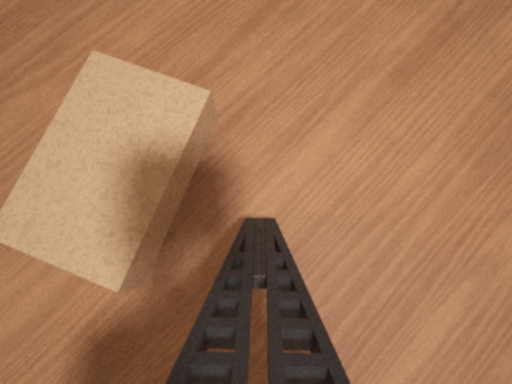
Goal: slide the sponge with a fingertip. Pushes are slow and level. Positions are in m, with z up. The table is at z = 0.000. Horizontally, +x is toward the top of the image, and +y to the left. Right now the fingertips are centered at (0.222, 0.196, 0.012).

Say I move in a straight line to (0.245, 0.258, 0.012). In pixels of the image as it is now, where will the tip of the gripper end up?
(129, 174)

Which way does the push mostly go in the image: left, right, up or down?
left

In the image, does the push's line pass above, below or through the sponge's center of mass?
Through it

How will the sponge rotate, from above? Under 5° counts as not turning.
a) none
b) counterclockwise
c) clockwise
a
